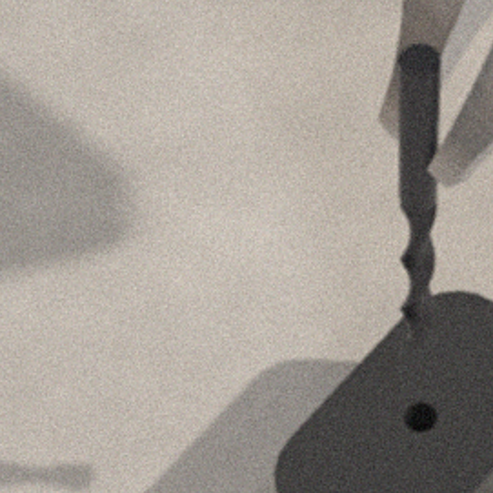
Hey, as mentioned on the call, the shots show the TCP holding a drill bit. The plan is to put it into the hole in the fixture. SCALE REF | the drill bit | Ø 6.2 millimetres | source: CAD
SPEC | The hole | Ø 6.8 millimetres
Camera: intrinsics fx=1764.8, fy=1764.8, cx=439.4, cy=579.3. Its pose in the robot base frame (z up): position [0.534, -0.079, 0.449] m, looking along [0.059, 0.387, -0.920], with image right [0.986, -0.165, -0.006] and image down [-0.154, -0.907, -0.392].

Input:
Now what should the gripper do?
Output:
It's lined up and straight, so push it straight in.
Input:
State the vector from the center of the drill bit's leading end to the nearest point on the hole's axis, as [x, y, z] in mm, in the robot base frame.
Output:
[0.2, -0.2, 0.0]
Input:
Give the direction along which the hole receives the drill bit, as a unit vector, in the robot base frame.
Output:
[0.00, 0.00, -1.00]
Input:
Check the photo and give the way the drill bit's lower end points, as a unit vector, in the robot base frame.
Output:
[-0.03, 0.00, -1.00]
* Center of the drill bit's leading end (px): (416, 334)
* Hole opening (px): (420, 417)
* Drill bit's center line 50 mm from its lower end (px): (418, 164)
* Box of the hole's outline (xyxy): [403, 402, 437, 432]
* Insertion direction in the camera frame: [0.01, 0.39, 0.92]
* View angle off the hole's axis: 28 degrees
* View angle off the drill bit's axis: 31 degrees
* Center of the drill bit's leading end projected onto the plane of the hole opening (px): (419, 416)
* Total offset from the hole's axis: 0.3 mm
